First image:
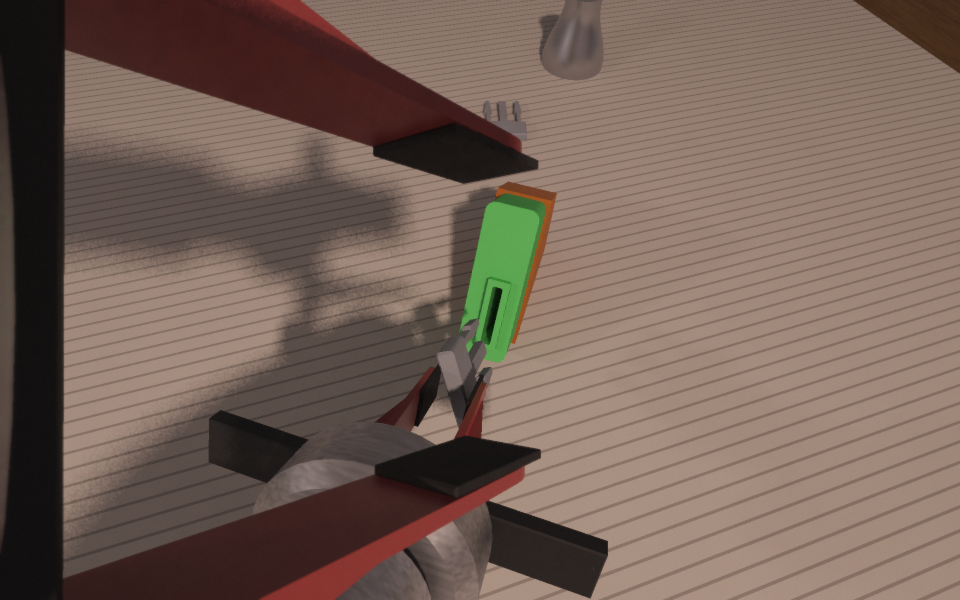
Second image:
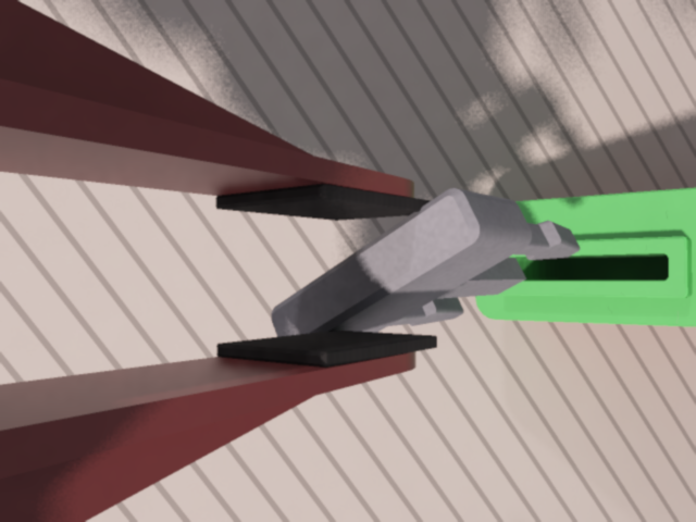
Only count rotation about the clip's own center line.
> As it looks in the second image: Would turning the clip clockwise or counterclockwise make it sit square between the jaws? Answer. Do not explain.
Clockwise
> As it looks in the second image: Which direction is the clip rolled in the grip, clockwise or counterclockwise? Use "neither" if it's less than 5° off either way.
Counterclockwise
